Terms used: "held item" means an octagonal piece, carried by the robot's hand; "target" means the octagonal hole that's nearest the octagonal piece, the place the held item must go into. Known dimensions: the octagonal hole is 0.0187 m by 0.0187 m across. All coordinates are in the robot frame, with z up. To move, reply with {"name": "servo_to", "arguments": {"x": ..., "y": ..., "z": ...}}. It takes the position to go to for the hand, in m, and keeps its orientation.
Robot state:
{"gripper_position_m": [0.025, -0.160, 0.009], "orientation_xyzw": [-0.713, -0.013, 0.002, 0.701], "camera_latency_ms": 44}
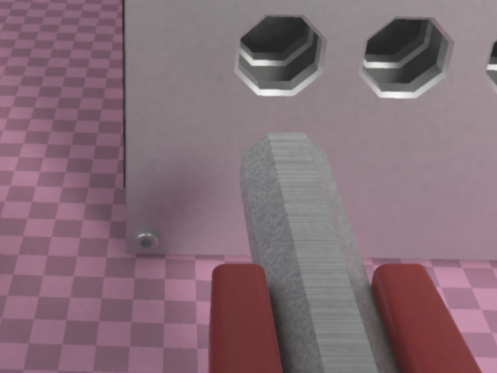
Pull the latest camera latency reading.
44 ms
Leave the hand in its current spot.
{"name": "servo_to", "arguments": {"x": 0.025, "y": -0.160, "z": 0.009}}
